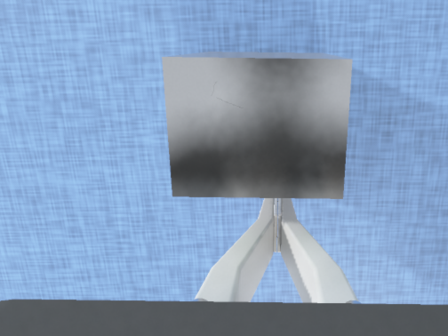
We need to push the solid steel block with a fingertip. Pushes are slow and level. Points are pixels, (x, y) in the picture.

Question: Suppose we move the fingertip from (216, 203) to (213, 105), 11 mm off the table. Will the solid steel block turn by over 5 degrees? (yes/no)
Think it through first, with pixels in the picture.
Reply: In the picture, it goes mostly up.
The center of mass is at (262, 110). Projected to the push's height, it's at (265, 100).
The push's line passes left of the center of mass.
Pushing up, left of the center of mass, turns it clockwise.
Answer: yes
